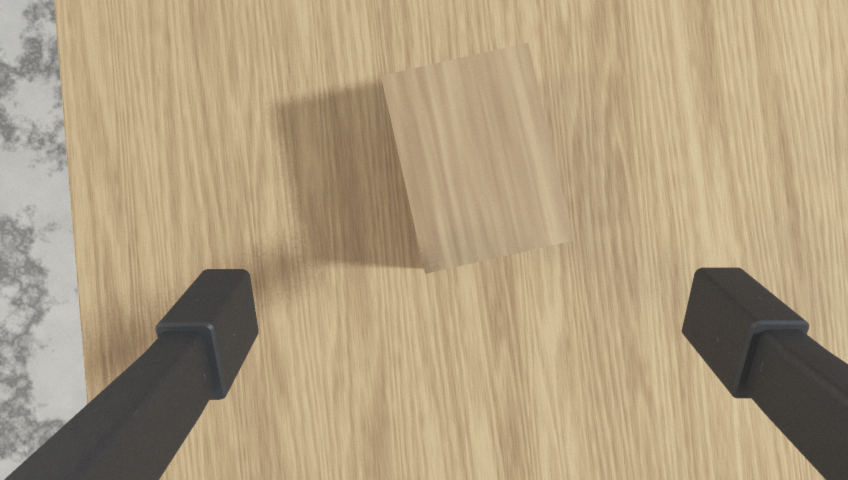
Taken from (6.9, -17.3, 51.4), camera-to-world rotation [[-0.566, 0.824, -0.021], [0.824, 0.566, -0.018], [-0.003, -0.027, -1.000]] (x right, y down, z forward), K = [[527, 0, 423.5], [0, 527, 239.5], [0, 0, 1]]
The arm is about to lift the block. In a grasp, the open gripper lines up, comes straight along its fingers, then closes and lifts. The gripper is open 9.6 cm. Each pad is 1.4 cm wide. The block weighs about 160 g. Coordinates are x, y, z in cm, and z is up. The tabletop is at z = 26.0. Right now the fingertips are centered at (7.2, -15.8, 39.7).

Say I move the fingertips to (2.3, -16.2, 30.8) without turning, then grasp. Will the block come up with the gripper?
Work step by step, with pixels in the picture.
Open fingertips: (391, 171) and (636, 170)
Their height above the table: 4.8 cm
Way in: clear.
The fingers overlap it by 2.1 cm from their tips.
Width at the pads: 5.9 cm
Once gripped, the pads press on it about 10° from head-on.
Weight: about 160 g
Center of mass: (469, 171)
The pads can hold that.
Answer: Yes

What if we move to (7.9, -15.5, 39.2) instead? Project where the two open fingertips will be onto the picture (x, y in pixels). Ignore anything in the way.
(256, 329) and (670, 328)

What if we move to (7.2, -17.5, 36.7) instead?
(241, 259) and (584, 258)

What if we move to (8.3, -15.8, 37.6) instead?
(259, 328) and (626, 327)

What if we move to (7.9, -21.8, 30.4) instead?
(198, 209) and (438, 208)
